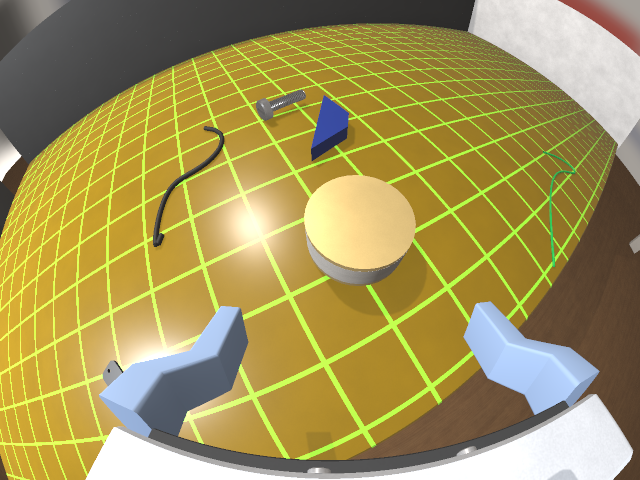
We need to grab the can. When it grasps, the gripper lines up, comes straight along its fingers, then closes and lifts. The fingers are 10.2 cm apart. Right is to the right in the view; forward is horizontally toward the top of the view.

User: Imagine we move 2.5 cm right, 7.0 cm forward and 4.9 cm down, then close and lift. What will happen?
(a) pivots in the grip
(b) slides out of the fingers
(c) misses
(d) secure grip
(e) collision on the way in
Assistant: e

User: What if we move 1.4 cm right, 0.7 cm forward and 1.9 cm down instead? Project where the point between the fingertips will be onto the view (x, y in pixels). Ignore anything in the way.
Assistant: (384, 320)

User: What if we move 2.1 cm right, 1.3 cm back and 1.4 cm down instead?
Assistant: (405, 358)
